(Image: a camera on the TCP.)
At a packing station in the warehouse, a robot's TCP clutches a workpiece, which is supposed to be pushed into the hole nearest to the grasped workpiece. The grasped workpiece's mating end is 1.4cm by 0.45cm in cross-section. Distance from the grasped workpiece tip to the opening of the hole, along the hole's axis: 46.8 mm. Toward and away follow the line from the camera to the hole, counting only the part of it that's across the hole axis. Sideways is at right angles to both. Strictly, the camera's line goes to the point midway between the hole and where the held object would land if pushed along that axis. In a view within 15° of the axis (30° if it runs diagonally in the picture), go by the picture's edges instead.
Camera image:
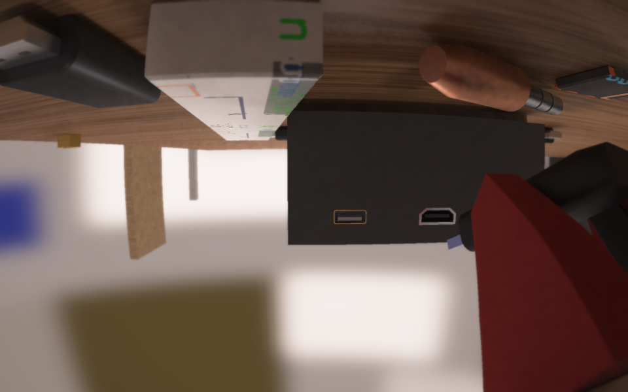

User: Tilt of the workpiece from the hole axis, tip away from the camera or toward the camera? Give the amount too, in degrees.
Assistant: Toward, 5.0°
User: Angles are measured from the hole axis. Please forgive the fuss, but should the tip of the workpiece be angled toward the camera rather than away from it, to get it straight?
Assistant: No
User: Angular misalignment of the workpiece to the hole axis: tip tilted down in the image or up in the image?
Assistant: Down
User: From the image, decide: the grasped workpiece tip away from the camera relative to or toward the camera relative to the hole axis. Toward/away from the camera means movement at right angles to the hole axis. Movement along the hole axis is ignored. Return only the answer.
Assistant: Toward
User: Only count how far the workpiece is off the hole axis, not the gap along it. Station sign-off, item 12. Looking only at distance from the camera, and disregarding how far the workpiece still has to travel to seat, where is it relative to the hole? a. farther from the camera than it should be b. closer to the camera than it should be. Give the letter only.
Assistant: b
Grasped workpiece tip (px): (465, 241)
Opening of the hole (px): (437, 216)
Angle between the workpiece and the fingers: 64.7°
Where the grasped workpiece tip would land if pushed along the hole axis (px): (417, 214)
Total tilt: 32.8°
